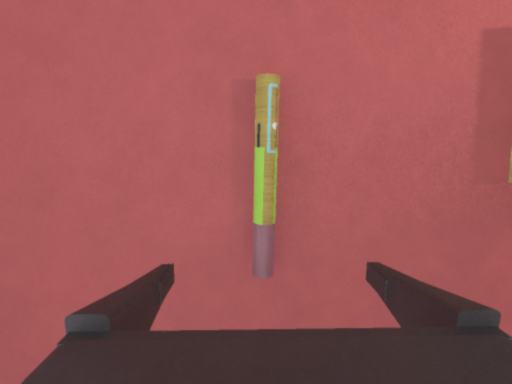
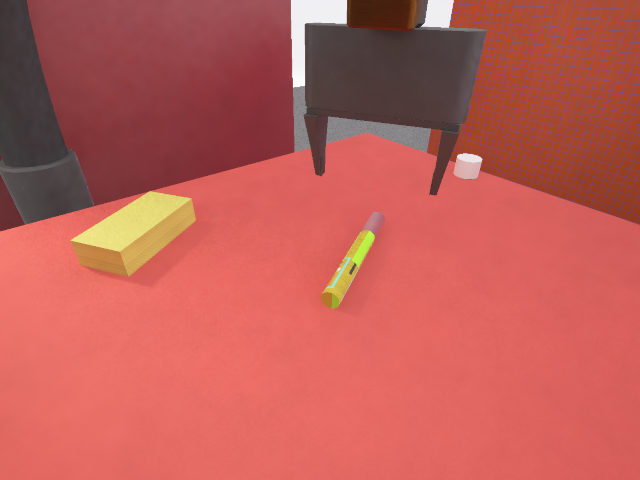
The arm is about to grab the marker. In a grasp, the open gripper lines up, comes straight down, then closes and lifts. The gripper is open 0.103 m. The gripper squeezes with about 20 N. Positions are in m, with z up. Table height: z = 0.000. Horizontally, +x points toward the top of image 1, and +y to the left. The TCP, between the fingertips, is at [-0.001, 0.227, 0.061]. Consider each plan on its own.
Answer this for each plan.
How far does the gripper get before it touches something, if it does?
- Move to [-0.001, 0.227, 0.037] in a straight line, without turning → All the way
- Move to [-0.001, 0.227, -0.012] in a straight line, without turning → About 0.061 m
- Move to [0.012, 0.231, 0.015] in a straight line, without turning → All the way
